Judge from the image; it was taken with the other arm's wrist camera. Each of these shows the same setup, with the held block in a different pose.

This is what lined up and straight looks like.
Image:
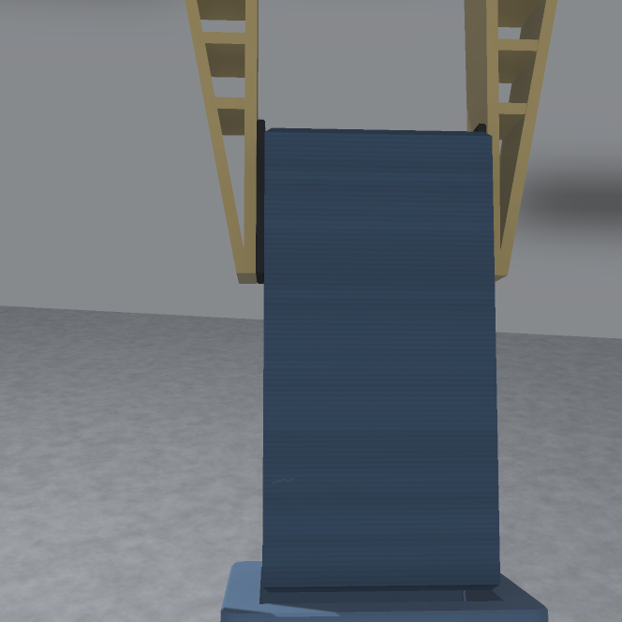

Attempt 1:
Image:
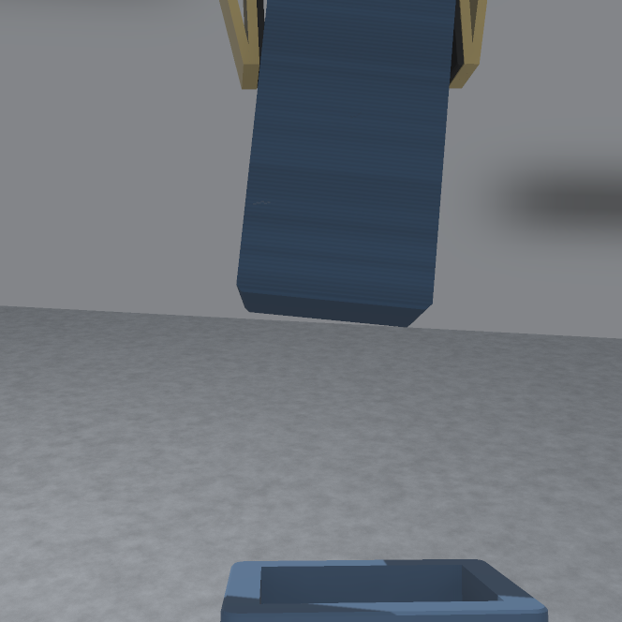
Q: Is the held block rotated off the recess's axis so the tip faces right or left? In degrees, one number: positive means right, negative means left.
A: -5.3
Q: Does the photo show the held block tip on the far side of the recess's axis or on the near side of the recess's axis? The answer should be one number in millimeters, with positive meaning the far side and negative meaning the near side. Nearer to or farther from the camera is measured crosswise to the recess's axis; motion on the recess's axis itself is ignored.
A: 18.9
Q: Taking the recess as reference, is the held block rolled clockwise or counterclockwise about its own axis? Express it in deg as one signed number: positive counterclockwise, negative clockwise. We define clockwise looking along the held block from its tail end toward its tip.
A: -1.7

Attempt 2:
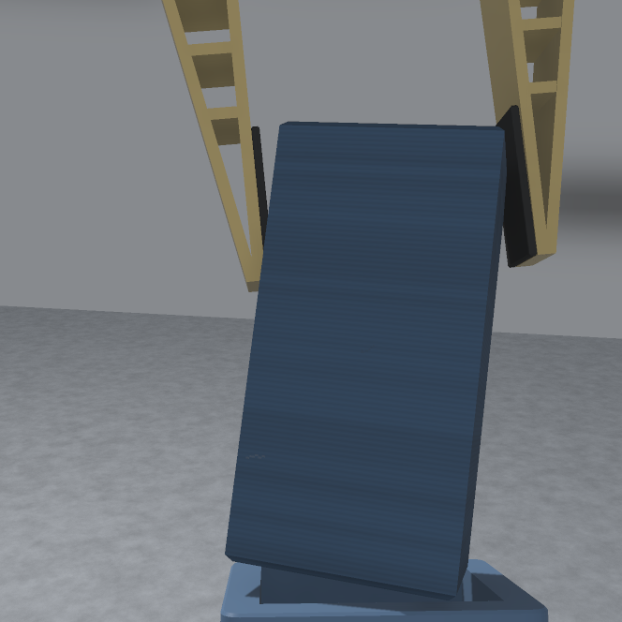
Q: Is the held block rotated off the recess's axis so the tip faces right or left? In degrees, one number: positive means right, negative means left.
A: -6.9
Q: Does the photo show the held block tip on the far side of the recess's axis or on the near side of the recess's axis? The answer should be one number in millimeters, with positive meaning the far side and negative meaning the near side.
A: -0.4
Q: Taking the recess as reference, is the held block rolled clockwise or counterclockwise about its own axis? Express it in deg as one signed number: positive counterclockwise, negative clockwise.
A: -17.8

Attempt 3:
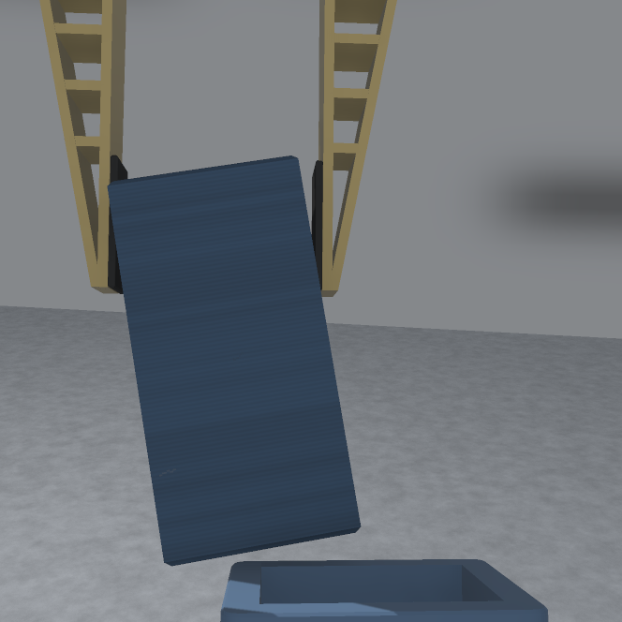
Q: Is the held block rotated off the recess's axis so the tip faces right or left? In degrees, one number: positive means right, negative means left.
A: 9.6
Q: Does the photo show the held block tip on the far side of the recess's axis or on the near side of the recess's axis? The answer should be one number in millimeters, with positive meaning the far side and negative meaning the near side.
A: 21.2
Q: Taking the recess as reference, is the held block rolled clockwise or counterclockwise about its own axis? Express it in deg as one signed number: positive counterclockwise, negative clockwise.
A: 0.7

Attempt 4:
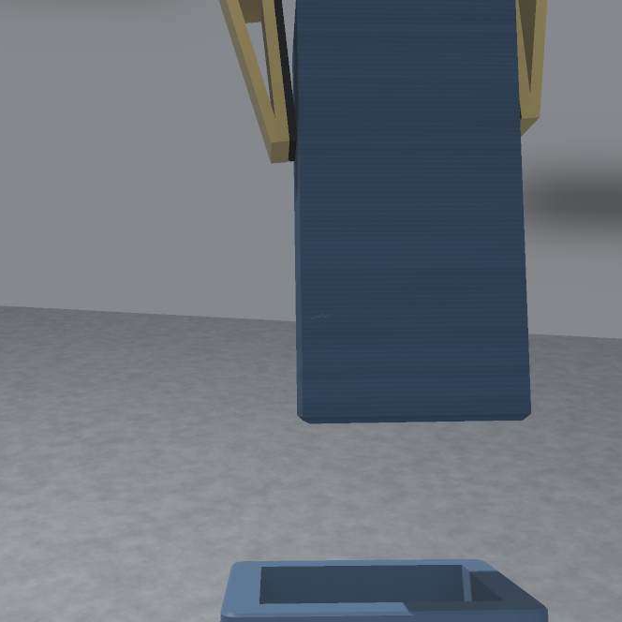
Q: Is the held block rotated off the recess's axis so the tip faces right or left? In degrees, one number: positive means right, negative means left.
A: 0.9
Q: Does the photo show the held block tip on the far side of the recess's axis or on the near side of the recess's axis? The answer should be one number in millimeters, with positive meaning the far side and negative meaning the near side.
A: 2.8
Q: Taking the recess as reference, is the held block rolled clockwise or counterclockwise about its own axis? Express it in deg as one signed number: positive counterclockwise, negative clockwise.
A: 0.0

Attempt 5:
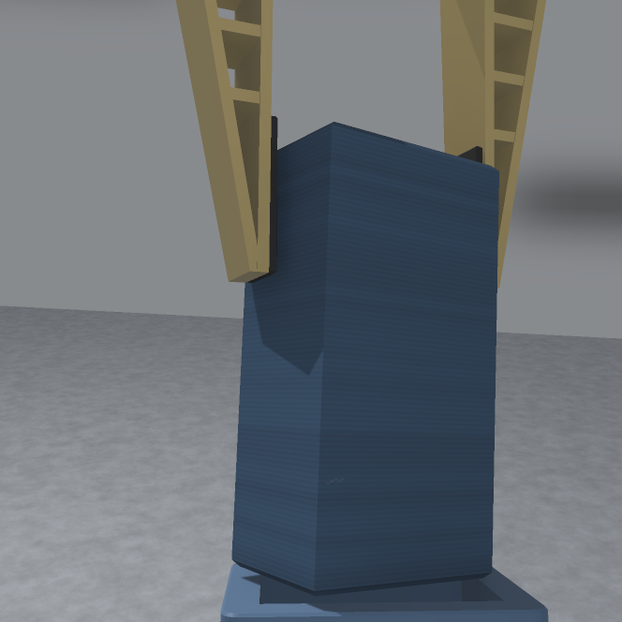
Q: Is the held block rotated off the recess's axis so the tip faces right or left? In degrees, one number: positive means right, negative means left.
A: -2.2
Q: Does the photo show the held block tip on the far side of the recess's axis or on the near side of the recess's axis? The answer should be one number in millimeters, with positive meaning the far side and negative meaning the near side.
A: 2.7
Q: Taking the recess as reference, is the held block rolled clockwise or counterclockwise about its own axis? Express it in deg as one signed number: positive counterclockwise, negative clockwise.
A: 30.0

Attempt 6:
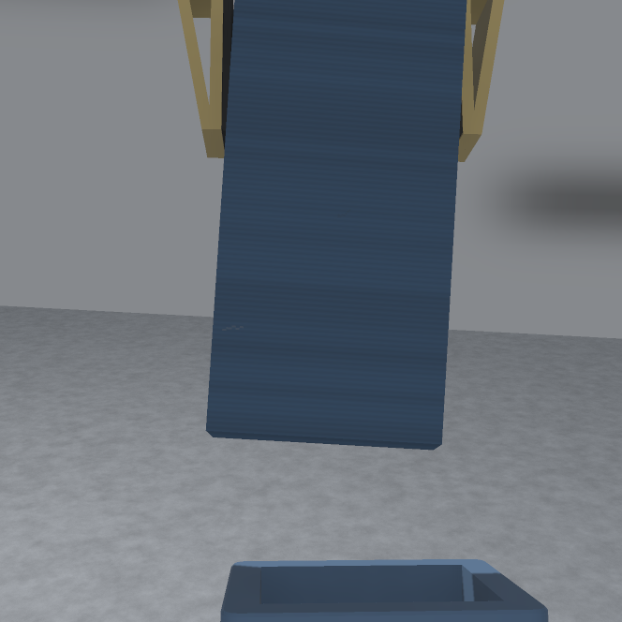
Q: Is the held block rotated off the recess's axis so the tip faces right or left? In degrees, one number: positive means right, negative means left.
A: -3.6
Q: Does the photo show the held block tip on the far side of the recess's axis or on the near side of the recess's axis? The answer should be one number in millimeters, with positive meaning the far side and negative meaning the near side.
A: -0.8
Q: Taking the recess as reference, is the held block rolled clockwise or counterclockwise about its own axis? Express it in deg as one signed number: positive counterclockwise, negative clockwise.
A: 0.0

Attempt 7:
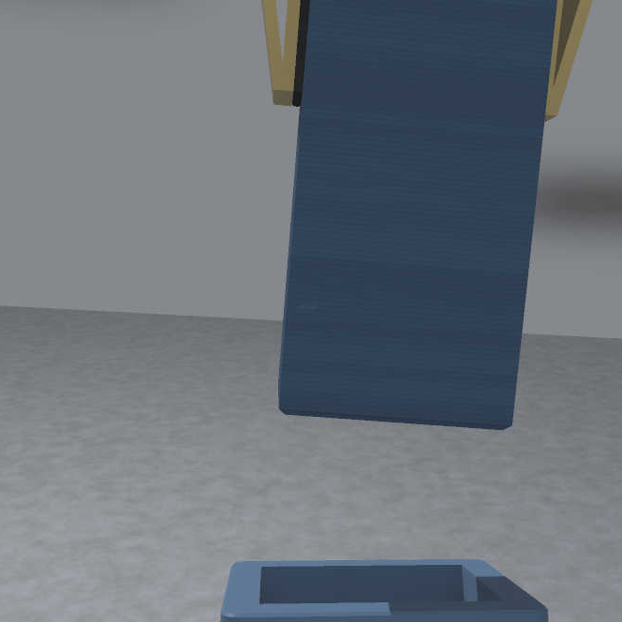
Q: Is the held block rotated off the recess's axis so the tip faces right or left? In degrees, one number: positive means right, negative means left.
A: -5.4
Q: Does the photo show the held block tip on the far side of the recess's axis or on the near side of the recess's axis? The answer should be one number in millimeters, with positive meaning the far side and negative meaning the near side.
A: 0.0
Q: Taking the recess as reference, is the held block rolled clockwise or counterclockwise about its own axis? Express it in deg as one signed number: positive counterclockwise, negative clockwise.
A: 0.0
